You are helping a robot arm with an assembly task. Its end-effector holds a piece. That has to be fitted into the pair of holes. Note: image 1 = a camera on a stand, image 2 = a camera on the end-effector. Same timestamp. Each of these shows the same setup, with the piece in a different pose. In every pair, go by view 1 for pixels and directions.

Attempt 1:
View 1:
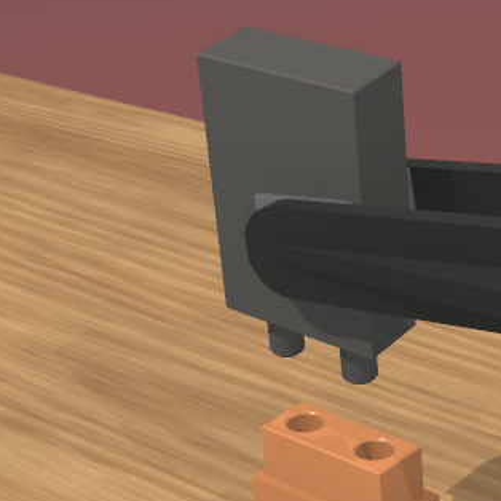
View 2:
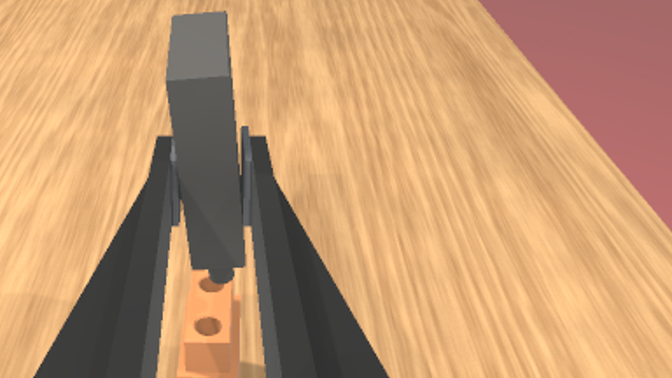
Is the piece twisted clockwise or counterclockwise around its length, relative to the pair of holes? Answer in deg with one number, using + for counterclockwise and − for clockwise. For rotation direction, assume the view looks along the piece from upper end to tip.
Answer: 3.2
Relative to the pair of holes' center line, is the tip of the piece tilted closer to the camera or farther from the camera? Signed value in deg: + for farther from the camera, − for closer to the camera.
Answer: 5.4
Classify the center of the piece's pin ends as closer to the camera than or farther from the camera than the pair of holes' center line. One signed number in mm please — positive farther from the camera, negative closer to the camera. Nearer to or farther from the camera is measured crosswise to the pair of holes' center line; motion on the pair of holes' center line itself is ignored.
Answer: 5.7
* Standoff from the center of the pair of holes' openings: 12.5 mm

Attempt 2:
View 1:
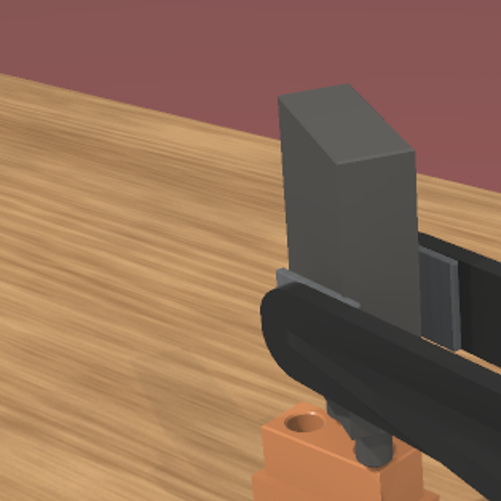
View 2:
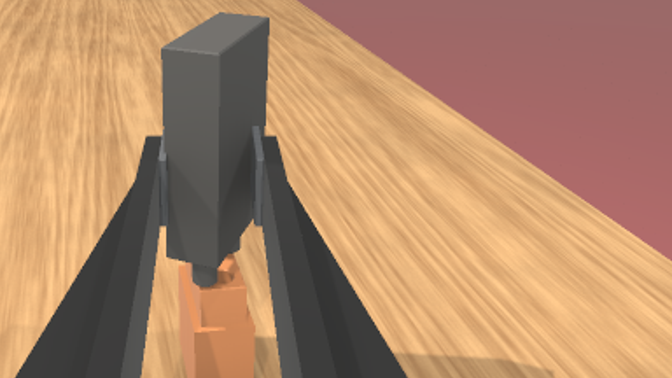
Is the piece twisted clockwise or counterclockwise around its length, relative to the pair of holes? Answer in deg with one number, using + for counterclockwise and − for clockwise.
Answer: -31.7
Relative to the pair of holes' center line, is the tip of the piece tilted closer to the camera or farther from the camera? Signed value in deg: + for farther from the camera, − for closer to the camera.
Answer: 1.0
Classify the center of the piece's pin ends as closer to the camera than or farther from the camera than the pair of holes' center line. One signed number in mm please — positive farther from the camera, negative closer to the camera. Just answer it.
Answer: -3.4
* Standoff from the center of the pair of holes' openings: 1.5 mm
